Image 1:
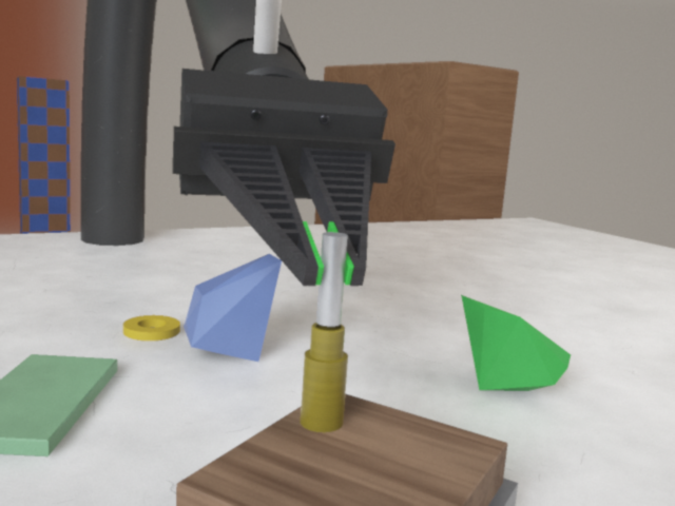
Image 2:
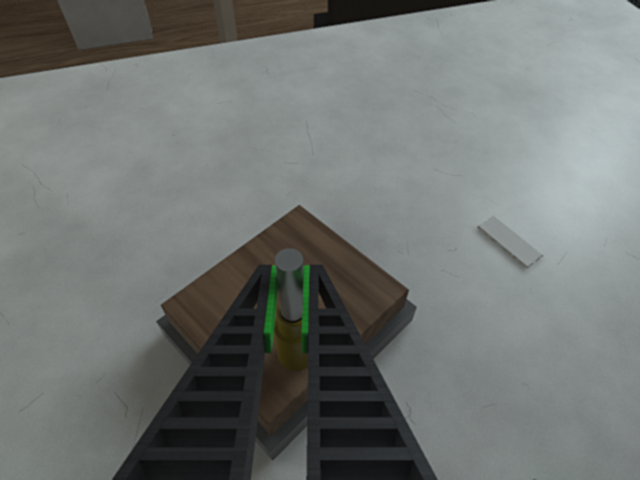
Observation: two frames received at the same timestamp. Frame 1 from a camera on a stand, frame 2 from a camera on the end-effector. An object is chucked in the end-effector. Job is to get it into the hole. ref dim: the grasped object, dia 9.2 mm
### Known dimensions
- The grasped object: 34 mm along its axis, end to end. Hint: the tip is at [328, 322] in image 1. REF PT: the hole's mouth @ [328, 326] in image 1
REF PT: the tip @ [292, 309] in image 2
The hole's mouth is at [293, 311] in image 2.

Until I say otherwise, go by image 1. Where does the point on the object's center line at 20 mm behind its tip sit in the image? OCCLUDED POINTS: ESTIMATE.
[332, 270]
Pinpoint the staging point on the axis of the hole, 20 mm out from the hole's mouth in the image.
[332, 274]
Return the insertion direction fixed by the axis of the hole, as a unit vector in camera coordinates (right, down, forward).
[-0.07, 0.98, 0.19]
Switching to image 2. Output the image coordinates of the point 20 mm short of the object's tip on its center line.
[290, 281]
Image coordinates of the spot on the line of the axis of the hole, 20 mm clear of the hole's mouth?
[290, 283]
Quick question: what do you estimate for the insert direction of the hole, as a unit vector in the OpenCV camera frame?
[0.00, 0.60, 0.80]
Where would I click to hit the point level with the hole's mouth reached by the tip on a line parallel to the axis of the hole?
[292, 311]
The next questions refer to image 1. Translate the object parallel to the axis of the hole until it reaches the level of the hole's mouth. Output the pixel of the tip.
[328, 326]
